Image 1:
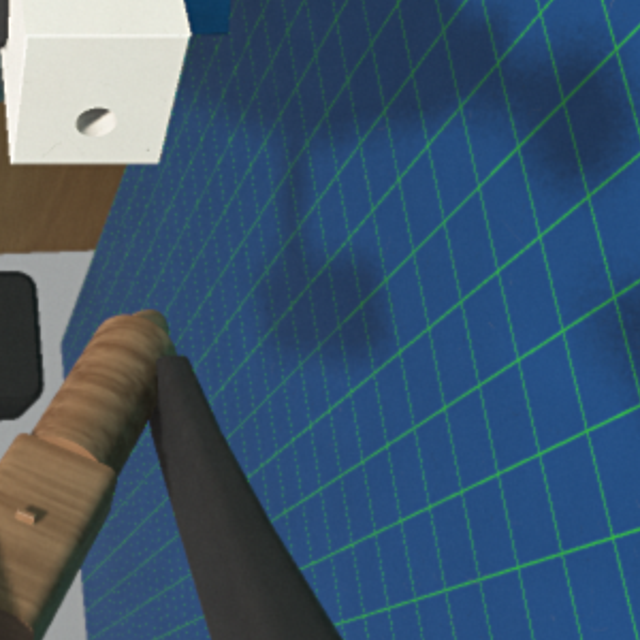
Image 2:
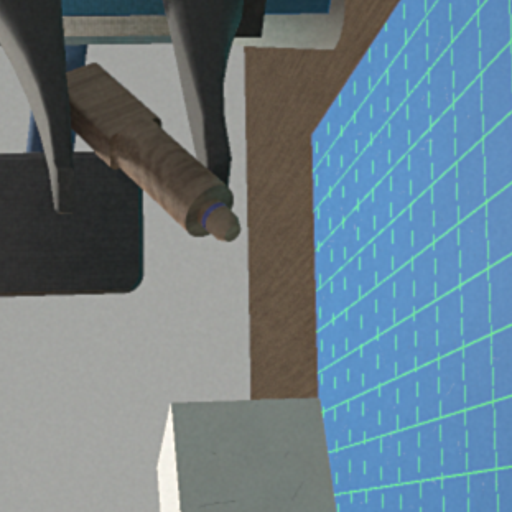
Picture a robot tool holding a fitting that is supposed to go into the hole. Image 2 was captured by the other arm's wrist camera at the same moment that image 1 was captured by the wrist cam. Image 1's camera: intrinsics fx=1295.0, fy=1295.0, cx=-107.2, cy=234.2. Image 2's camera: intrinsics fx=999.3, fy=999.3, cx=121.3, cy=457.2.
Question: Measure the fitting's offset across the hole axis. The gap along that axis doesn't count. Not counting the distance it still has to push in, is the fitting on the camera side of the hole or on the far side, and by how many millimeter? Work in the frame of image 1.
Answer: On the camera side, 1.2 mm.
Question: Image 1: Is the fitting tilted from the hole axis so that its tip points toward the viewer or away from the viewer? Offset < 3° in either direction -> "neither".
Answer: away
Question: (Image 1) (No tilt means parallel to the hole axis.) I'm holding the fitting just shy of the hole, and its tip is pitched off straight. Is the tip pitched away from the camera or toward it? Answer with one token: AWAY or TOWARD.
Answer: AWAY
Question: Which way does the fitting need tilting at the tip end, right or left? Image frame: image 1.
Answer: Left
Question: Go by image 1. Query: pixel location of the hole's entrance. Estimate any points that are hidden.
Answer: (96, 122)
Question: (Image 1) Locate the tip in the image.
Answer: (153, 320)
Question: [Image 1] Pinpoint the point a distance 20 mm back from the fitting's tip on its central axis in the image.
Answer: (82, 440)
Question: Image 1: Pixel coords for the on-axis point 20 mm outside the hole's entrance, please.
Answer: (115, 257)
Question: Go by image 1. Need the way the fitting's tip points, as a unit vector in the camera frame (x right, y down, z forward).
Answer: [0.46, -0.48, 0.74]
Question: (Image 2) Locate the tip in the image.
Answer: (232, 233)
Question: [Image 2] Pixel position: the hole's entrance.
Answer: (239, 423)
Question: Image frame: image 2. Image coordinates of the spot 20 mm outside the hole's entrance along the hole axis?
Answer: (224, 286)
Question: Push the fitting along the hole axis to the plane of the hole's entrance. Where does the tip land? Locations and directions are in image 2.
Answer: (256, 429)
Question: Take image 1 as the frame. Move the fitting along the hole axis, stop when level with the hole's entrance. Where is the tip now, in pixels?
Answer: (119, 110)
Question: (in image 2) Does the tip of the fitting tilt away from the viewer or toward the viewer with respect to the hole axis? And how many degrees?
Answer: 11° toward
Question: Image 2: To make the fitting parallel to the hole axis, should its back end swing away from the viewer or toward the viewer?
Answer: toward
